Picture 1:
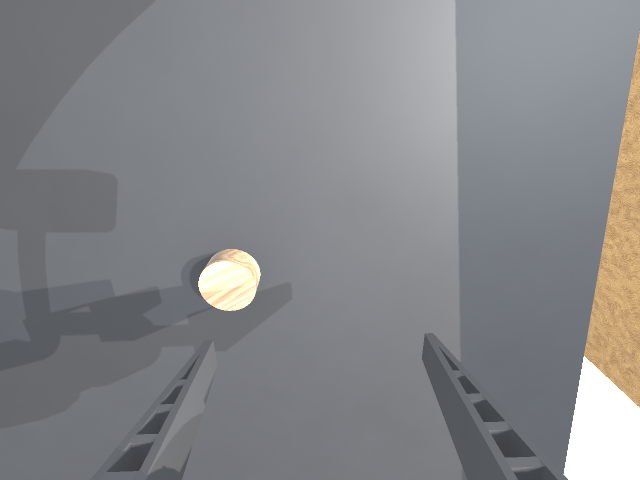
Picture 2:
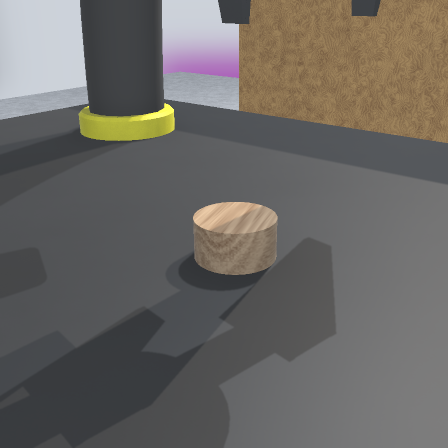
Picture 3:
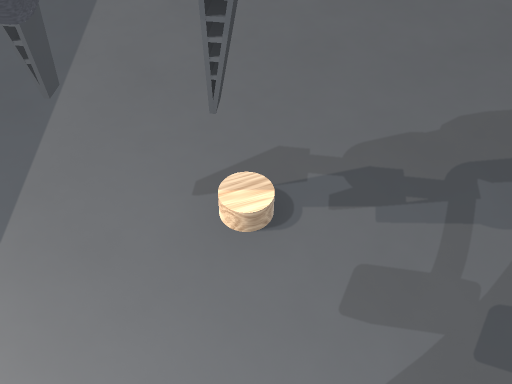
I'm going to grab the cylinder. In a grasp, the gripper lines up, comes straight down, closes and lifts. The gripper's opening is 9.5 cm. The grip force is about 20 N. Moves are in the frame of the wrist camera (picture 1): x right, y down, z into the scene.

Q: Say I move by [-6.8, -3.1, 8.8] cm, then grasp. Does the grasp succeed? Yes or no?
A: Yes
